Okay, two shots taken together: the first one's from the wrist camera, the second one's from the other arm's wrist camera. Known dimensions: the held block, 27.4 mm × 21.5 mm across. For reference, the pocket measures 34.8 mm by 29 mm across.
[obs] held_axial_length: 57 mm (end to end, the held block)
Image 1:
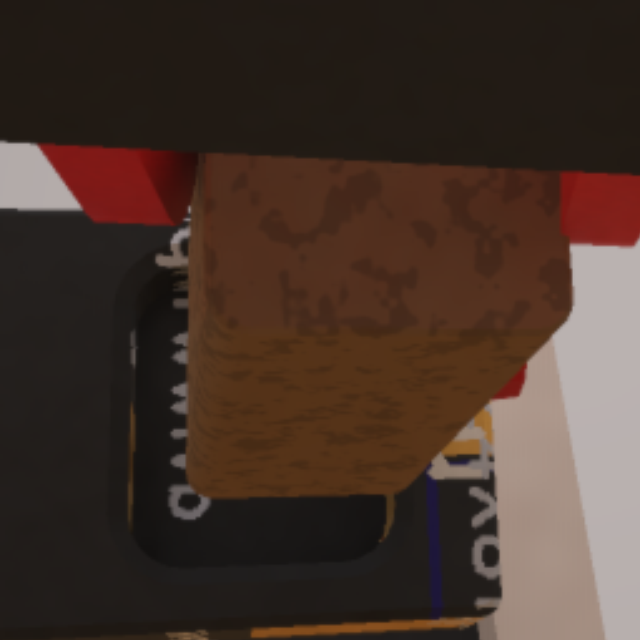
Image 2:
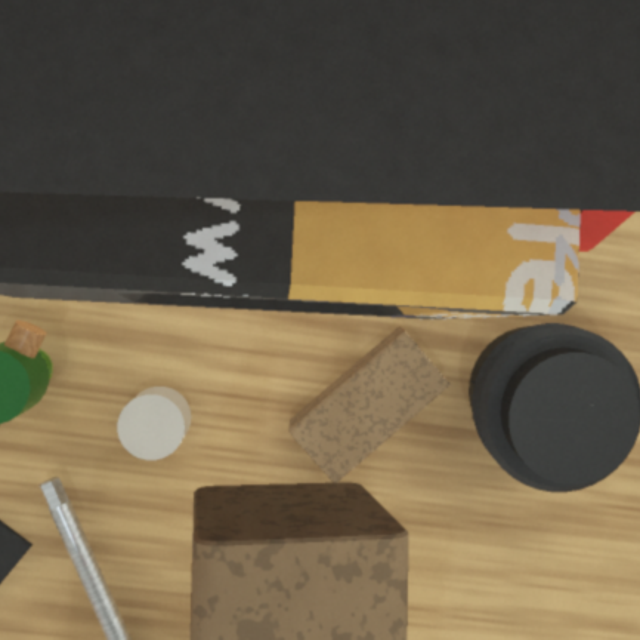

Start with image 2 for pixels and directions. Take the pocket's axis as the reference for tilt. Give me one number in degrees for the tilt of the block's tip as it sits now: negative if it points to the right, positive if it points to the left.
+2°
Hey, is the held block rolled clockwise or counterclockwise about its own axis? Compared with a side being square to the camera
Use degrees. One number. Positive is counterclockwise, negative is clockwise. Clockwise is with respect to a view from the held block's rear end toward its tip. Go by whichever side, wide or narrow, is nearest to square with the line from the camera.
-7
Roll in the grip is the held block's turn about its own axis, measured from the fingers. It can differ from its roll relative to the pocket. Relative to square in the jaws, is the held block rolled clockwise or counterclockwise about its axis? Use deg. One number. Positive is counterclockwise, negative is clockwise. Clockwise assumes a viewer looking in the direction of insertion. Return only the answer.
5
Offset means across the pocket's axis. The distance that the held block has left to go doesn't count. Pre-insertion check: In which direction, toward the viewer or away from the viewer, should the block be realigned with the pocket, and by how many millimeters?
Toward the viewer, 0.9 mm
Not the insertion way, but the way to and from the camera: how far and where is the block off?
0.9 mm too far from the camera
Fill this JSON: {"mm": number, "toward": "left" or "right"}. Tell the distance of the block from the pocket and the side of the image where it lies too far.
{"mm": 2.7, "toward": "right"}
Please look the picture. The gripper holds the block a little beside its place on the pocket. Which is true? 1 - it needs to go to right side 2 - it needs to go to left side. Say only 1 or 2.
2
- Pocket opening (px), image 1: [264, 405]
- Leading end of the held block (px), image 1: [301, 356]
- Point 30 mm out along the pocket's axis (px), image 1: [275, 329]
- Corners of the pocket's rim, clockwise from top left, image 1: [133, 258], [388, 260], [398, 557], [125, 568]
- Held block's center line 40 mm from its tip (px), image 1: [353, 214]
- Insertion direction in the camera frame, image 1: [-0.23, 0.32, 0.92]
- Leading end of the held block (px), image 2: [290, 507]
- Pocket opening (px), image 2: [277, 306]
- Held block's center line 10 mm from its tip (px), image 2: [289, 596]
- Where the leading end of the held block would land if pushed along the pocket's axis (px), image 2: [301, 307]
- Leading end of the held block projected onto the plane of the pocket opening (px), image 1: [289, 410]
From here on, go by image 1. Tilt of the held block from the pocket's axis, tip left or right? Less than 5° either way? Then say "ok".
ok
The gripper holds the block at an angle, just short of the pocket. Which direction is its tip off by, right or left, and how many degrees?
Left, 2 degrees
